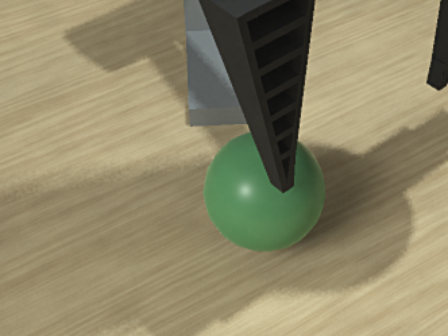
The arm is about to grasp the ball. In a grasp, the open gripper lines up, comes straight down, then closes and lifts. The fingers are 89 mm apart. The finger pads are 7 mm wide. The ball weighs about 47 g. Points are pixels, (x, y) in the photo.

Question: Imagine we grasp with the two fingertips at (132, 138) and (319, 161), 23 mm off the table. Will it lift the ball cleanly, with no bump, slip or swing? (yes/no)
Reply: no
